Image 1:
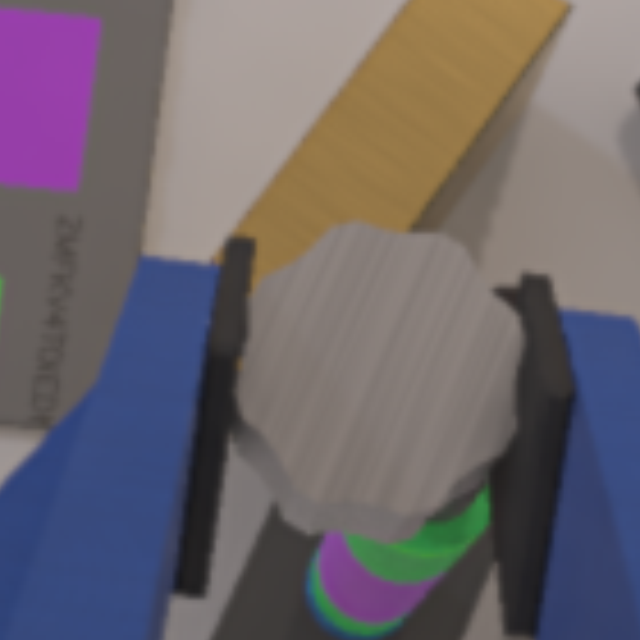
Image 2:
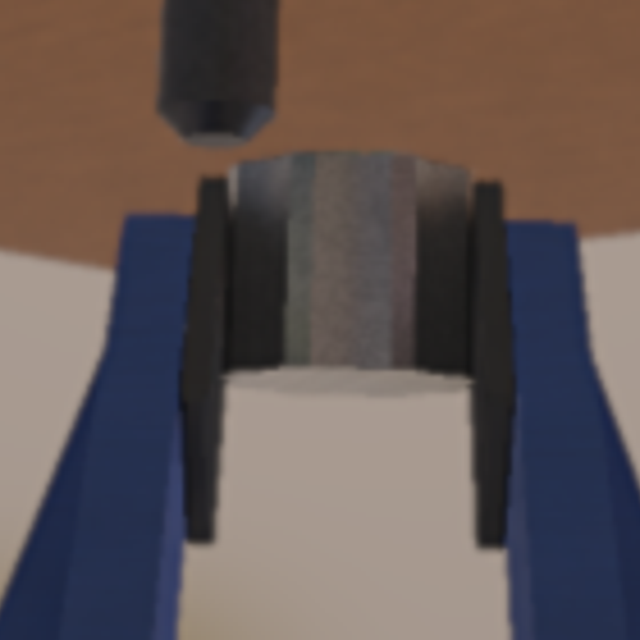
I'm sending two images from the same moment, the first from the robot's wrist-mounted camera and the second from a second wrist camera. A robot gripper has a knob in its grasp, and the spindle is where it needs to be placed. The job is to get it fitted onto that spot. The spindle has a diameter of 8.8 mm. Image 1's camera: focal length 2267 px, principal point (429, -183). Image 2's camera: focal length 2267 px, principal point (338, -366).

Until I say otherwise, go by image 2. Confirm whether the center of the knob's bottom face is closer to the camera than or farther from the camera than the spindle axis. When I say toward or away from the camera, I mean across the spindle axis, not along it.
Closer
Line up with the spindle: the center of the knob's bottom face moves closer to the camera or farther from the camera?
Farther
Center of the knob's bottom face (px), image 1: (364, 406)
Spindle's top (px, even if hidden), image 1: (516, 343)
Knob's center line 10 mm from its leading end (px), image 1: (376, 376)
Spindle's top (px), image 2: (215, 141)
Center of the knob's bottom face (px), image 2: (350, 174)
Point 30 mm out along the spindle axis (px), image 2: (196, 593)
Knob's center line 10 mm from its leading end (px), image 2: (348, 324)
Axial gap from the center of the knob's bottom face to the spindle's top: 3.4 mm
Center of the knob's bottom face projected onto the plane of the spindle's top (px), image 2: (351, 125)
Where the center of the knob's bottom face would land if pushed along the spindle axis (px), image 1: (360, 415)
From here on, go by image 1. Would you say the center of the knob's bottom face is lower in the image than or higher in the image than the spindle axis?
Lower
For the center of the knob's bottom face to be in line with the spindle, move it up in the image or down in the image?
Up
